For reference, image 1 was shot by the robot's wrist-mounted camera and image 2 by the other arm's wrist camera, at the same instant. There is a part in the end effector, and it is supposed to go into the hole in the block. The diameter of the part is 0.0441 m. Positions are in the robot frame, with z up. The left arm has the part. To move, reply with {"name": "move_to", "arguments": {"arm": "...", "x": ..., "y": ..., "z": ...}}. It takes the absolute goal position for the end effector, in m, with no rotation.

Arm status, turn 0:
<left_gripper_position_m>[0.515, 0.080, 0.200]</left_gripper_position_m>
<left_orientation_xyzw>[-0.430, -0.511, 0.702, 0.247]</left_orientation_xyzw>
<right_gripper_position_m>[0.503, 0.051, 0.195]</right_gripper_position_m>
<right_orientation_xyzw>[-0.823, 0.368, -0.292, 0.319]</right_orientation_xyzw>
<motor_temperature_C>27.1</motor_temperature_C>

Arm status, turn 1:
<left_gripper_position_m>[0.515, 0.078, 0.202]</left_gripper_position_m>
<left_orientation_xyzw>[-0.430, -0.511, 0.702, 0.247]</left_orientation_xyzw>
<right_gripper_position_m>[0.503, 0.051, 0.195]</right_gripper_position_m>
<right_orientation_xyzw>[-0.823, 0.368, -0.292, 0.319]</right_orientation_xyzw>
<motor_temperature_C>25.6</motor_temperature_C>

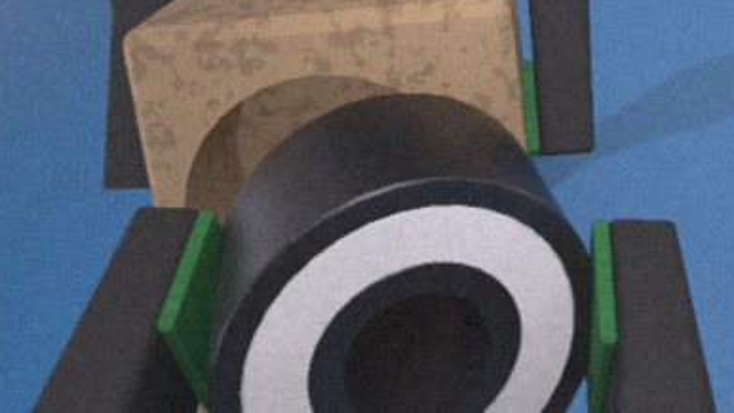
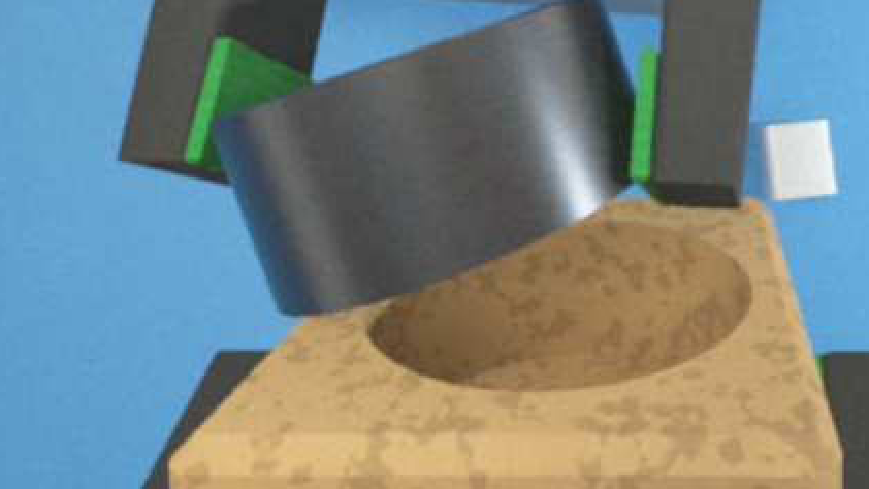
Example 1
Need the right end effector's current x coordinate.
0.503 m

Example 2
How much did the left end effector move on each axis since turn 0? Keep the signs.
[0.000, -0.002, 0.002]
